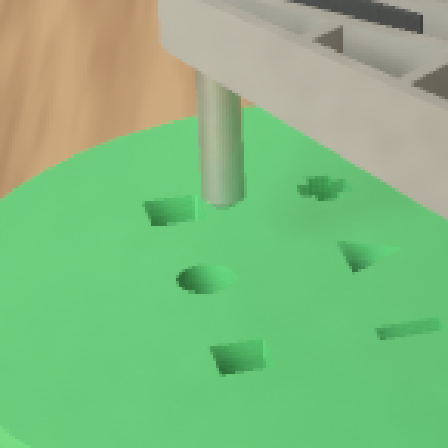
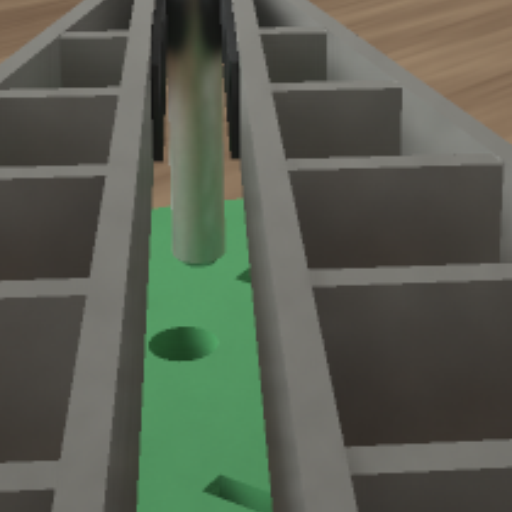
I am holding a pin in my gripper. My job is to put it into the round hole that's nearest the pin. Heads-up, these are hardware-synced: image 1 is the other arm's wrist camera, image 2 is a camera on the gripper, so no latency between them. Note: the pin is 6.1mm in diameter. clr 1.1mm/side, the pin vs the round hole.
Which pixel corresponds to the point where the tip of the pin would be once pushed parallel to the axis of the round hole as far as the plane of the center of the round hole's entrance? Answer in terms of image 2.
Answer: (201, 352)
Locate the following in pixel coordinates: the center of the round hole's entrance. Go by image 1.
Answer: (206, 278)
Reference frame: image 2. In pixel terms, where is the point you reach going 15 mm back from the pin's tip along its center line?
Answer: (196, 136)
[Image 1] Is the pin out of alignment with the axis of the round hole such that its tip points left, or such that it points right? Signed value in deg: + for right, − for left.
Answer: 0.0
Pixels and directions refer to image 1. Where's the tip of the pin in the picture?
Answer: (223, 201)
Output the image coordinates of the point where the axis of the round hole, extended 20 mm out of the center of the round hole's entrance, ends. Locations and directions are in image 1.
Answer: (198, 149)
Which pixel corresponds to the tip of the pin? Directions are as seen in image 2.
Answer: (199, 259)
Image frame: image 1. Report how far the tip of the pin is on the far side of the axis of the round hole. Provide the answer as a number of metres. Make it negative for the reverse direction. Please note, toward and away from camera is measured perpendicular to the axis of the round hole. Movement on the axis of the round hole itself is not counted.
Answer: 0.0000
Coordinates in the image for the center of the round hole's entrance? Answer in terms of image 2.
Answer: (183, 343)
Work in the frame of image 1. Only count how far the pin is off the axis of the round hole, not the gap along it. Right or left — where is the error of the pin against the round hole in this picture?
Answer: Right
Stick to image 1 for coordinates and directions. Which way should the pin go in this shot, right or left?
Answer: It should go left.
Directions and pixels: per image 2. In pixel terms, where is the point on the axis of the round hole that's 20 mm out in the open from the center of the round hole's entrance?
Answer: (179, 187)
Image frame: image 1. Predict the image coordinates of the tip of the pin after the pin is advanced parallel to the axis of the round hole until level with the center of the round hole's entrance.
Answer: (227, 277)
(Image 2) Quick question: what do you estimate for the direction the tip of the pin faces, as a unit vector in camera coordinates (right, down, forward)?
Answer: [0.00, 0.96, 0.28]
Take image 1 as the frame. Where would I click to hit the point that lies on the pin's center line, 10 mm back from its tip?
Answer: (220, 135)
